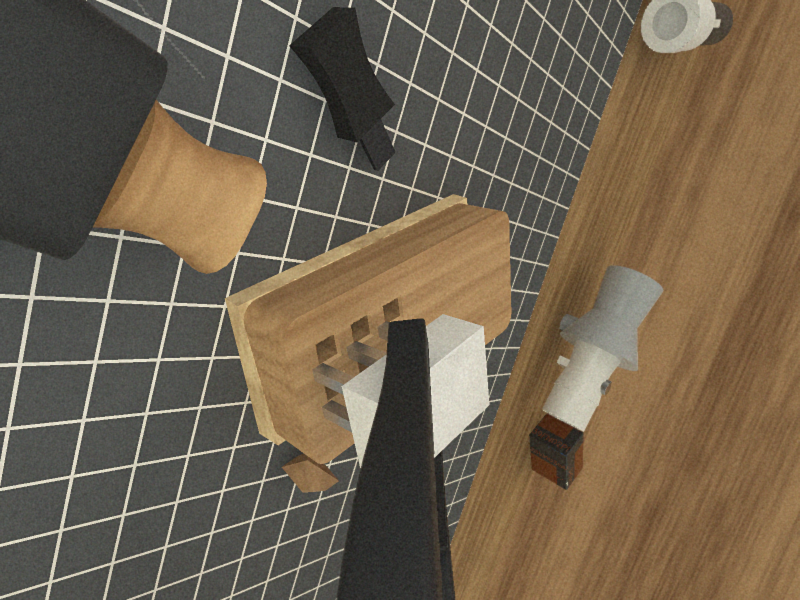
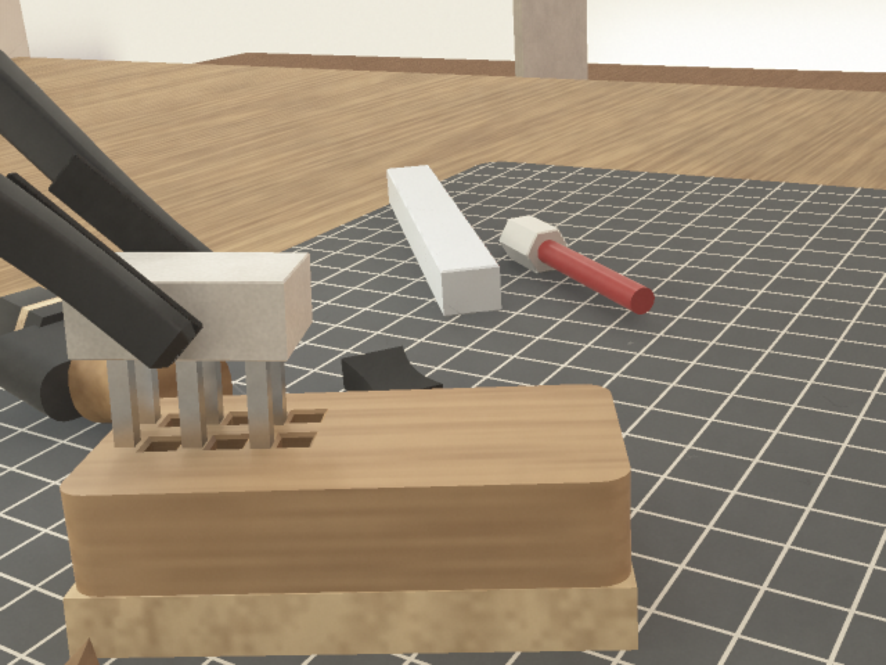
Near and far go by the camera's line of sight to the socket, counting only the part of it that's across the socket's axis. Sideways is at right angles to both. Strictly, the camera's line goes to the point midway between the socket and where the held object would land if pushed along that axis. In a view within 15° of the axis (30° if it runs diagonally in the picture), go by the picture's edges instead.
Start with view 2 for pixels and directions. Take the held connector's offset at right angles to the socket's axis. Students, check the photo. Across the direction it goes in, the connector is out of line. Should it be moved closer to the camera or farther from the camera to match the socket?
Farther
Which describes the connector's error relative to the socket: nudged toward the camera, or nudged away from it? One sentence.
It's nudged toward the camera.
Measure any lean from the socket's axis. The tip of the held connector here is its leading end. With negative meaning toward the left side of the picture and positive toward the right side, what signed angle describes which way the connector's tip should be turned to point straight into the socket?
+2.8°
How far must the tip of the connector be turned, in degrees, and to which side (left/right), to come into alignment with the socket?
2.8 degrees, right
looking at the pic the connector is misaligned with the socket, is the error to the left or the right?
to the left
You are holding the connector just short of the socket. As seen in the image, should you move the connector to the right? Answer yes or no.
Yes
